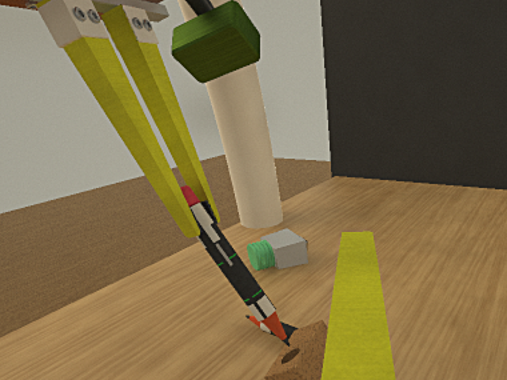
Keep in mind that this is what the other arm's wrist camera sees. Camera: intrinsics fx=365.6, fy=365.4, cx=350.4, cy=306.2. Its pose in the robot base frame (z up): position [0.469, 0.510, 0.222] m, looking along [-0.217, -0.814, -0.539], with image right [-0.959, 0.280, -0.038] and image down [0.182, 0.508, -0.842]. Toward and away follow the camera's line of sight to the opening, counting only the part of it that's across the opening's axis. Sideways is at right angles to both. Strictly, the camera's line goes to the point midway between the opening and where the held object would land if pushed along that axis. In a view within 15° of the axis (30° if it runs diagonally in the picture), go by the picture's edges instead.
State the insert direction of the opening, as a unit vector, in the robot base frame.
[-0.42, 0.25, -0.87]
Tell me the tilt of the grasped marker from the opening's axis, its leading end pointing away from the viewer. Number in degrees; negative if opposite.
-2
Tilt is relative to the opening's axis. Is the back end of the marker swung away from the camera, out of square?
Yes
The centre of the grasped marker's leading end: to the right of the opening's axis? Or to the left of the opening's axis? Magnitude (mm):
right, 4 mm
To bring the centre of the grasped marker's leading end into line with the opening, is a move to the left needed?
yes
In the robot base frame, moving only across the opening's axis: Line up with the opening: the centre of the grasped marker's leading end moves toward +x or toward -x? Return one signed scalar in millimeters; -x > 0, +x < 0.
-3
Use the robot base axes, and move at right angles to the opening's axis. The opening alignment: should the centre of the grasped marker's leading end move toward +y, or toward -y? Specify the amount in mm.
Can't tell exactly from this view: probably between 3 mm +y and 13 mm +y. I'd look again from closer, or from another side.
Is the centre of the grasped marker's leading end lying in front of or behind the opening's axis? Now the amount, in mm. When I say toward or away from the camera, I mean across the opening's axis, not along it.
Hard to tell from this view: somewhere between 1 mm in front and 11 mm behind. I'd look again from closer, or from another side.
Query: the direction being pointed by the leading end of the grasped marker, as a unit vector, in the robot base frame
[-0.40, 0.30, -0.86]
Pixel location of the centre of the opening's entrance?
(290, 355)
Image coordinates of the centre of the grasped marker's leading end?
(289, 345)
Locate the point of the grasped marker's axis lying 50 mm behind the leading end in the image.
(250, 291)
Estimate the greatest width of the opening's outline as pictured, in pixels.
23 px
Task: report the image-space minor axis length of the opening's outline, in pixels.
8 px
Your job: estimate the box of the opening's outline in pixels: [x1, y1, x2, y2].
[280, 347, 299, 363]
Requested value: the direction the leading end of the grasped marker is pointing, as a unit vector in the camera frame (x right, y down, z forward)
[0.50, 0.81, 0.31]
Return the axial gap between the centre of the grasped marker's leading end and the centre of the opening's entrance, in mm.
4 mm
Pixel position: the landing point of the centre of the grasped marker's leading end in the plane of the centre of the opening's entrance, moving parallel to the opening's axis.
(292, 350)
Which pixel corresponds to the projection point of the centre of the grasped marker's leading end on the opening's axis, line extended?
(286, 351)
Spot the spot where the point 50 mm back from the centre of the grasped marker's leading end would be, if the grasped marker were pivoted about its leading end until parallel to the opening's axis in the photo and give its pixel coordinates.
(248, 292)
